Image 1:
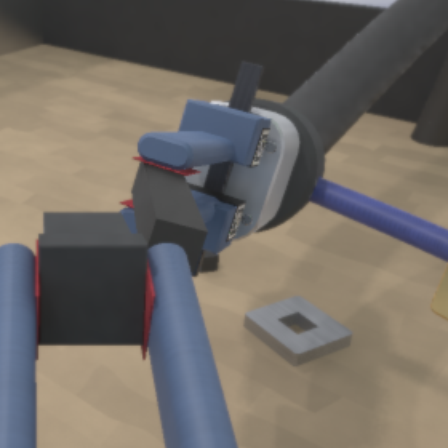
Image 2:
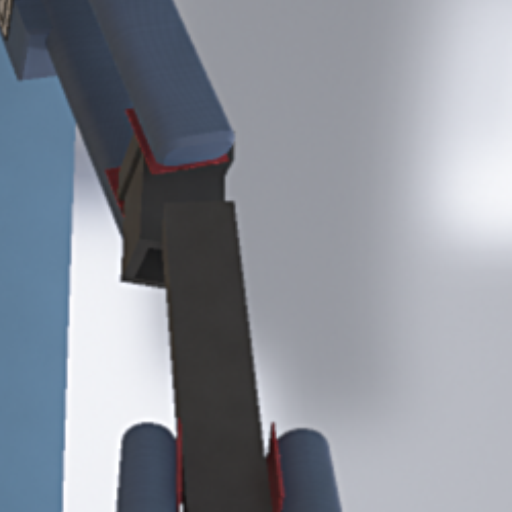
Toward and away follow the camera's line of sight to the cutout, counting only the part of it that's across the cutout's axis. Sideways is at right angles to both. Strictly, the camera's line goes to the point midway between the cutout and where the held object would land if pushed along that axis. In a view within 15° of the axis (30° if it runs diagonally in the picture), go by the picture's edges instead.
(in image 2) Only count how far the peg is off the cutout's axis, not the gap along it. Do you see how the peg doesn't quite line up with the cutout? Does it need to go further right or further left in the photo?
It needs to go further left.
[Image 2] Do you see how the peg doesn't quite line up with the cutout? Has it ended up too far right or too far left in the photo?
It's ended up too far right.
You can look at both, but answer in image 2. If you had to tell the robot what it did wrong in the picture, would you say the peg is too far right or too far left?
I'd say it's too far right.
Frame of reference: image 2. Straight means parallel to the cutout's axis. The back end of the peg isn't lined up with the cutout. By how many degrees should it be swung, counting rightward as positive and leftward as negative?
-5°
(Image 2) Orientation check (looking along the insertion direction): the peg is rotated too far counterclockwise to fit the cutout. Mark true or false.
True
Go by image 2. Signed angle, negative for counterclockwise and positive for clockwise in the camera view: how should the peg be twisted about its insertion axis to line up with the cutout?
14°
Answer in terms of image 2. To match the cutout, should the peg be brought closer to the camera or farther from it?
Farther
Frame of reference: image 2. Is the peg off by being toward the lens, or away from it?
Toward the lens, 24.1 mm.
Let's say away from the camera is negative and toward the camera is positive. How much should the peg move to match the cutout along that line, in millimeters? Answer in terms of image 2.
-24.1 mm
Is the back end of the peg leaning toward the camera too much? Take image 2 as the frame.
Yes
